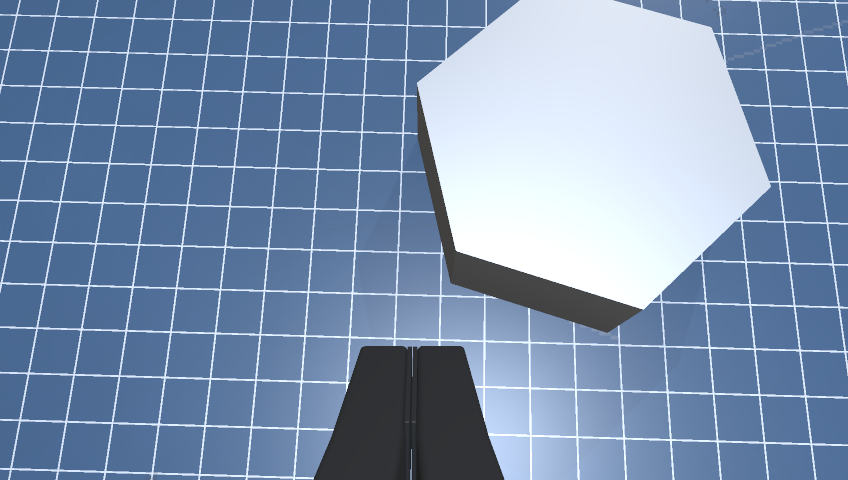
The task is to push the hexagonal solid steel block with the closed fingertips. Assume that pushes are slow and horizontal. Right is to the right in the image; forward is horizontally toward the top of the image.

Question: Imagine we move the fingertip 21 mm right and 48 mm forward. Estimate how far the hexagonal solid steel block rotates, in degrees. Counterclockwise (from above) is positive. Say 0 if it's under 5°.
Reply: -20
